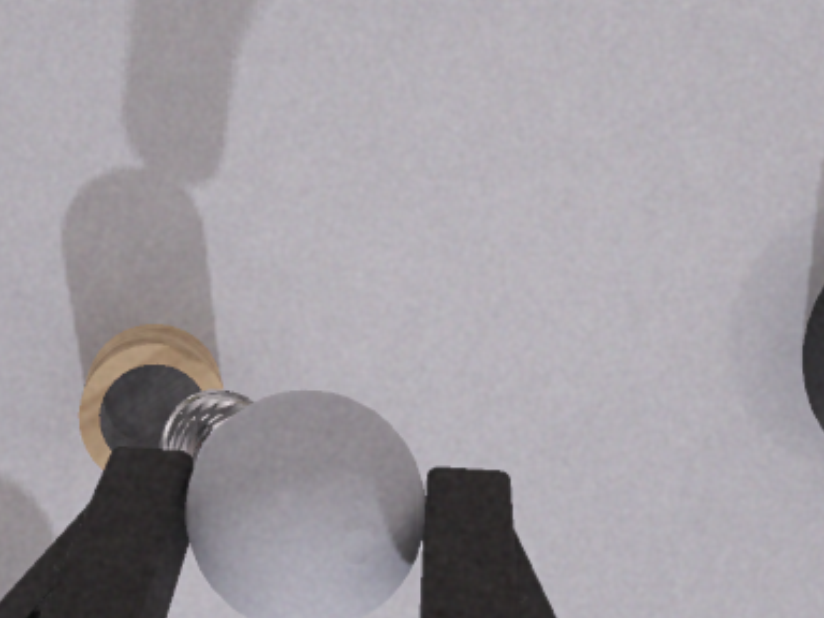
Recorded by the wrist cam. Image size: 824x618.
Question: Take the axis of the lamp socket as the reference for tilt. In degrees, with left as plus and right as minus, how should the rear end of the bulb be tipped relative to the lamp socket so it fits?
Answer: +17°
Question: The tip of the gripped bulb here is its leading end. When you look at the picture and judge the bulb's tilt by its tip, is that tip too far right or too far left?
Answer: The tip is too far left.
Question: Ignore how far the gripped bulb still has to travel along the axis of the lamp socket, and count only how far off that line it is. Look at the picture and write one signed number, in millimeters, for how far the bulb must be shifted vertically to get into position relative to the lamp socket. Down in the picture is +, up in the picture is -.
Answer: -1 mm
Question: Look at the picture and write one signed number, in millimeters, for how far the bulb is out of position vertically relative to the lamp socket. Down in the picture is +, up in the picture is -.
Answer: +1 mm
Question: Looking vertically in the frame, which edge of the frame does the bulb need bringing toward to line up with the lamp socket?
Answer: The top edge
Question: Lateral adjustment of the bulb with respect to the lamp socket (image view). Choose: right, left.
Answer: Left
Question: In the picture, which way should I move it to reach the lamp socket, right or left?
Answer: left
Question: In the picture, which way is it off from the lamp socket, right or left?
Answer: right
